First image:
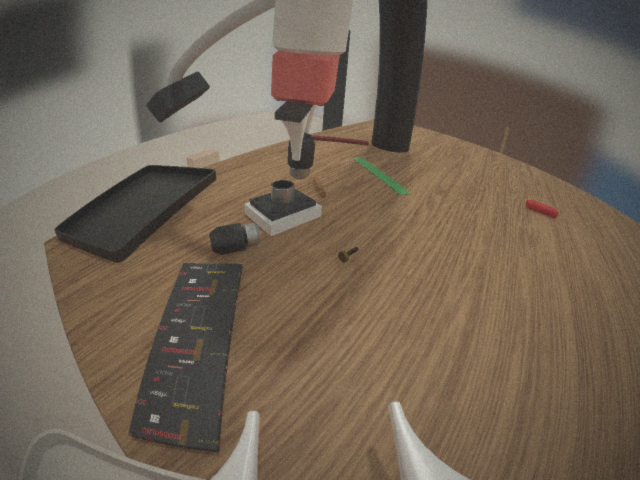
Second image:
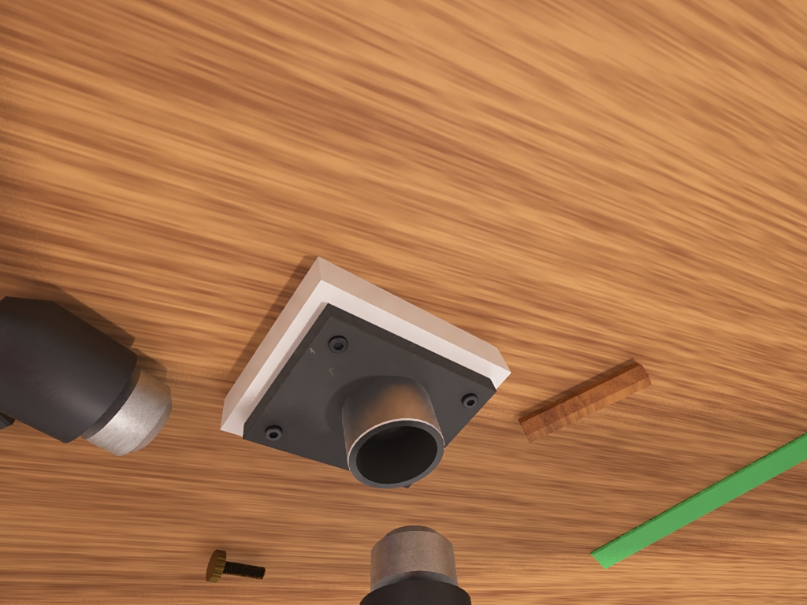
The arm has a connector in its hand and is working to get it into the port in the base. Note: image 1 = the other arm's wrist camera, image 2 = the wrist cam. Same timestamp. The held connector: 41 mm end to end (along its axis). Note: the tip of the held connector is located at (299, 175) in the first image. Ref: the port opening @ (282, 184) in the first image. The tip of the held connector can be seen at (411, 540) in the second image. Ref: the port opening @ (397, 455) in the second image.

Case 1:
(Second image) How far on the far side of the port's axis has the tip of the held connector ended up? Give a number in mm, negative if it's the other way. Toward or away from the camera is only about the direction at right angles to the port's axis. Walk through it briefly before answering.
The second image: leading end at (411, 540), port at (397, 455)
The first image: leading end at (299, 175), port at (282, 184)
Let g be the gap along the axis, d the offset away from the second image's camera, and s the offset to the right in the second image
s ≈ -1.1 mm
In the second image it looks 18.9 mm out along the axis: 0.77 g + 0.64 d = 18.9
In the first image it looks 15.7 mm across the axis (right is positive): 0.98 d + 0.21 s = 15.7
Solving: g = 11.0 mm, d = 16.3 mm
Answer: +16.3
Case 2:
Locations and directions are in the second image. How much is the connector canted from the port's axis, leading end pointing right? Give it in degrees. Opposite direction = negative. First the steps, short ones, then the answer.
Leading end at (411, 540)
10 mm back along its center line: (414, 585)
If it were straight, that would be at (421, 583)
The difference has a component of 7.7 px left
At about 4.7 px/mm, that's 7.7 / 4.7 = 1.6 mm
Its back end leans asin(1.6 / 10) = 9° that way, so its leading end points right
Answer: +9
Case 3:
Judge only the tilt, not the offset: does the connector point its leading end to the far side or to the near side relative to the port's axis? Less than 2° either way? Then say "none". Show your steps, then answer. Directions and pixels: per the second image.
If it were straight, the connector would be seen about 59° from end-on
It's seen about 63° from end-on
Its back end leans 63 - 59 = 4° to the far side, so its leading end points to the near side
Answer: near side
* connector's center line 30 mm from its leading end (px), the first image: (301, 147)
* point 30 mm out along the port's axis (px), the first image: (282, 155)
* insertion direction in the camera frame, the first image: [-0.06, 0.81, 0.58]
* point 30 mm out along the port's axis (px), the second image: (427, 584)
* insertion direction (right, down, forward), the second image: [-0.20, -0.53, 0.83]
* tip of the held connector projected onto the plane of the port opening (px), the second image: (402, 499)
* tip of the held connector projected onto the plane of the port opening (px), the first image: (299, 186)
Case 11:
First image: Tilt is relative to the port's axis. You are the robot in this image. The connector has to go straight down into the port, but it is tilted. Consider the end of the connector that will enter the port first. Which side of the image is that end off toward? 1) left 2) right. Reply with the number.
1
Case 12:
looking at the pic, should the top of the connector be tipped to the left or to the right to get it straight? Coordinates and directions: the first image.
left
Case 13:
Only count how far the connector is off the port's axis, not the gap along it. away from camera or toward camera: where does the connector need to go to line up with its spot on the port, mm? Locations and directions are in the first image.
away from camera, 4.0 mm
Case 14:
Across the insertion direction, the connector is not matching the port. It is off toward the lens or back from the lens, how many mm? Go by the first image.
Toward the lens, 4.0 mm.
